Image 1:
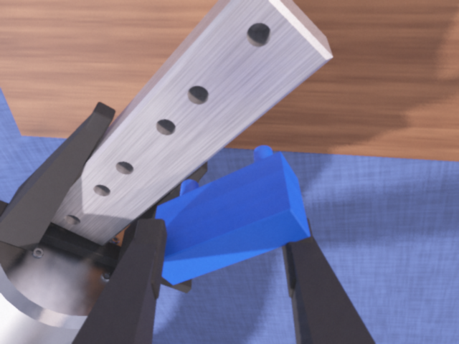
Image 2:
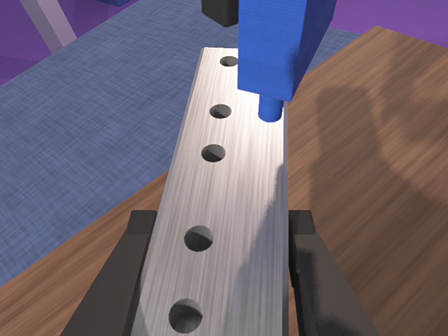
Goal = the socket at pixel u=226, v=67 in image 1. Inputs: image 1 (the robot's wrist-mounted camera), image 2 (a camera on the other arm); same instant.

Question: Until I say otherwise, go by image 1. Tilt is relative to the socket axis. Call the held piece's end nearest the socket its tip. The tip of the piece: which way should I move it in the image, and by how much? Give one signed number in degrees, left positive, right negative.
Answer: -3°
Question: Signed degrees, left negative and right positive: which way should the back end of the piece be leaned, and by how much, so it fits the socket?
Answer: -3°
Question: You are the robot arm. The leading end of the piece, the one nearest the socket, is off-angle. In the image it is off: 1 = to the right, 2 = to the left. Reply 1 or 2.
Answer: 2
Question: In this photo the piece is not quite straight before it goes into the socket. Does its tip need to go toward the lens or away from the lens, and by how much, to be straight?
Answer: Toward the lens, 3°
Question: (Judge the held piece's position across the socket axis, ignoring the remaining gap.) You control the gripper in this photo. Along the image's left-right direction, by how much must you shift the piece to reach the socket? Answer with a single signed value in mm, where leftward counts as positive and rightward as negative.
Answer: +2.1 mm
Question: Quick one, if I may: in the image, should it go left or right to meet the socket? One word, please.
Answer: left
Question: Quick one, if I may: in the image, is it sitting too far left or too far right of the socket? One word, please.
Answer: right
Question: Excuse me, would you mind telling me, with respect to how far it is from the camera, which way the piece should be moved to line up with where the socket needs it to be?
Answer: Nearer the camera
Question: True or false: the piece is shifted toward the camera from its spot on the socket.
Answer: False
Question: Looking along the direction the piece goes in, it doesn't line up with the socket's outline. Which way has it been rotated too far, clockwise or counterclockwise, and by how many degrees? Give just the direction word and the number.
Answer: clockwise 17
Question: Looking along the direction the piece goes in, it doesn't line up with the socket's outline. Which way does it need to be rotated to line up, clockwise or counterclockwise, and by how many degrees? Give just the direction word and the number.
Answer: counterclockwise 17
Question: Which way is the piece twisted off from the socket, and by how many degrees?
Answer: Clockwise, 17°
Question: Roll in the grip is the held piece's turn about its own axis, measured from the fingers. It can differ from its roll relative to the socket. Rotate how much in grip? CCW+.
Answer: -31°
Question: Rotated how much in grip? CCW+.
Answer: +31°
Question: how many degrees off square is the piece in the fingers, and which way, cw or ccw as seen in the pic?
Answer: 31° ccw
